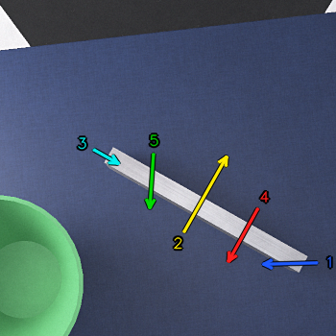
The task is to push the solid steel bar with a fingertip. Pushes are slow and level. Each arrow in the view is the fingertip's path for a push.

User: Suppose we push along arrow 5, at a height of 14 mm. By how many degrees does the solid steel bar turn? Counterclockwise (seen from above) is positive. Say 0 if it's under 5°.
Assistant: 21
